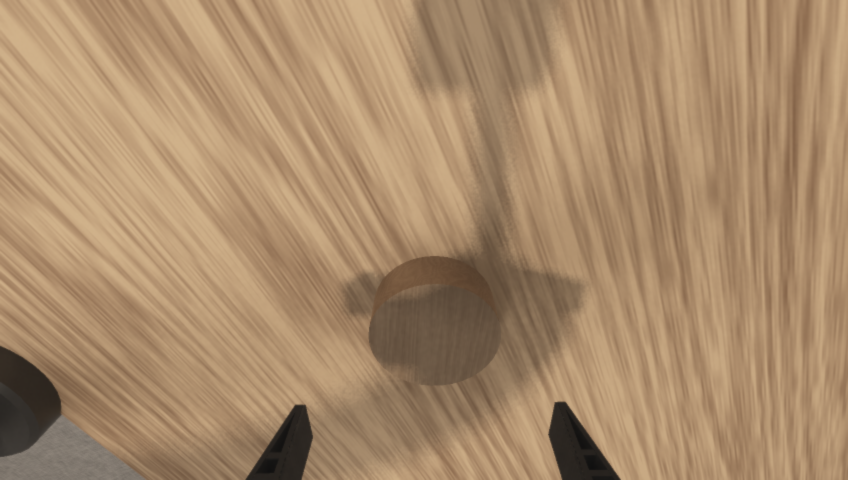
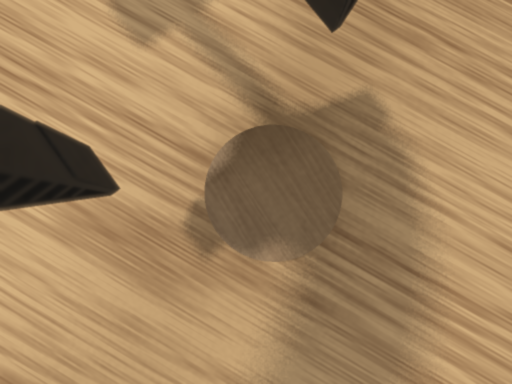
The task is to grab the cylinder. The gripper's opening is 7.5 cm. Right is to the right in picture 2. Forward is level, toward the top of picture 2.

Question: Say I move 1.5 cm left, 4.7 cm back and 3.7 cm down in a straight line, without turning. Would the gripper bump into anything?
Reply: No
